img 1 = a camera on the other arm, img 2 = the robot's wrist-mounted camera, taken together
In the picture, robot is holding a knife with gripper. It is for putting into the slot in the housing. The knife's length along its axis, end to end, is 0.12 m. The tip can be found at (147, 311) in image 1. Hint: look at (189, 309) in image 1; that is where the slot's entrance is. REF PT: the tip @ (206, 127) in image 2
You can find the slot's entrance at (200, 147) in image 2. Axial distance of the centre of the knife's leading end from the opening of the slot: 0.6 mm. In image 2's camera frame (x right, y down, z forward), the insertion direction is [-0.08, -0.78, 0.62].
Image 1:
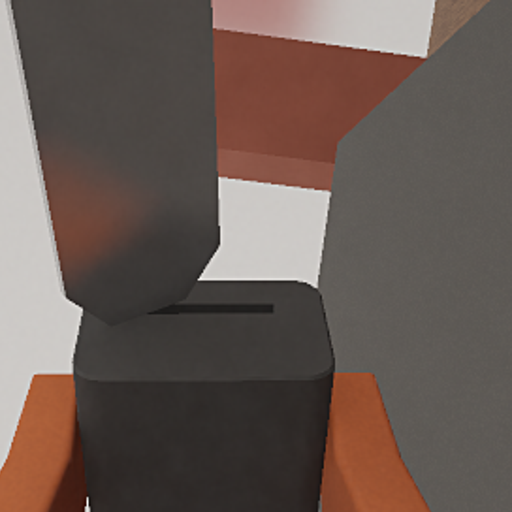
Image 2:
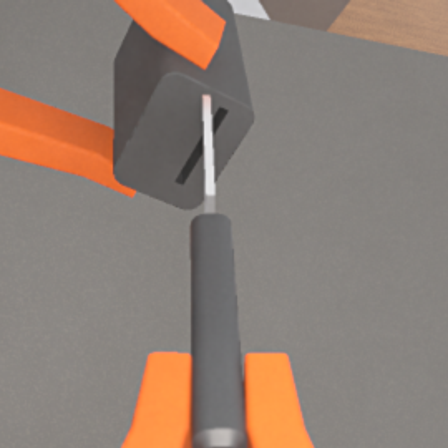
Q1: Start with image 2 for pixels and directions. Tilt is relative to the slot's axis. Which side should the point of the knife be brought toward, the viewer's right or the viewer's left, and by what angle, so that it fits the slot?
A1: The viewer's left, 3°
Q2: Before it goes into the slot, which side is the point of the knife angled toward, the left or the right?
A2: It's angled toward the right.
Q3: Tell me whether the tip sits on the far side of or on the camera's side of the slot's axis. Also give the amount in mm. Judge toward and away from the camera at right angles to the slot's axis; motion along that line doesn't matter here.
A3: camera's side, 6.4 mm
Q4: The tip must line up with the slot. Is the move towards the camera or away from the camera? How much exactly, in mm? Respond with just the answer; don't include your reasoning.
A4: away, 6.4 mm
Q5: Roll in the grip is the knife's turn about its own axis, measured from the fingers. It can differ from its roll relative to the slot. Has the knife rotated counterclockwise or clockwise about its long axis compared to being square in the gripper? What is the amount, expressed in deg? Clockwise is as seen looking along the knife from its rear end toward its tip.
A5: 0°
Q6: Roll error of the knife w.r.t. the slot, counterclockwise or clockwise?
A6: counterclockwise
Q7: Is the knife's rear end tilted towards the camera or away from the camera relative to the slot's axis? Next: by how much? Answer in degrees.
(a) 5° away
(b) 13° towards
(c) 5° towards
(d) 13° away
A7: c
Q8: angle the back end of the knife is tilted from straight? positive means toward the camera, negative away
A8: +5°
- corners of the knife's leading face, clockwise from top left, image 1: (108, 323), (182, 296), (185, 299), (111, 326)
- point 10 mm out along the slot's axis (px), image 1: (188, 251)
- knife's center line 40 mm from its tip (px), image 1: (118, 48)
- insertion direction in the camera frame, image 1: [0.01, 0.77, 0.64]
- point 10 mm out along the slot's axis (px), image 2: (203, 168)
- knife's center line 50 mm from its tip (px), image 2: (210, 234)
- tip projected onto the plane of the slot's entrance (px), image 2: (206, 126)
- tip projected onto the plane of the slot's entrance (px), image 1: (147, 315)
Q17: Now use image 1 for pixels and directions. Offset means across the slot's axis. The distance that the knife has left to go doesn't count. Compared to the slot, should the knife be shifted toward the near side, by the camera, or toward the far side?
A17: Toward the far side, 1.5 mm.
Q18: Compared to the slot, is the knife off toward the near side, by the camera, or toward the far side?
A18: Toward the near side, 1.5 mm.
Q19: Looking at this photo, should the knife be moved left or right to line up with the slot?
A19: It should be moved right.
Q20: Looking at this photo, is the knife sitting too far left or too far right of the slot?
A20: It's sitting too far left.
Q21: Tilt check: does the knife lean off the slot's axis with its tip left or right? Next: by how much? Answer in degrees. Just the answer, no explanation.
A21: right, 3°
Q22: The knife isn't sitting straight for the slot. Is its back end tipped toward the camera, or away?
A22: Toward
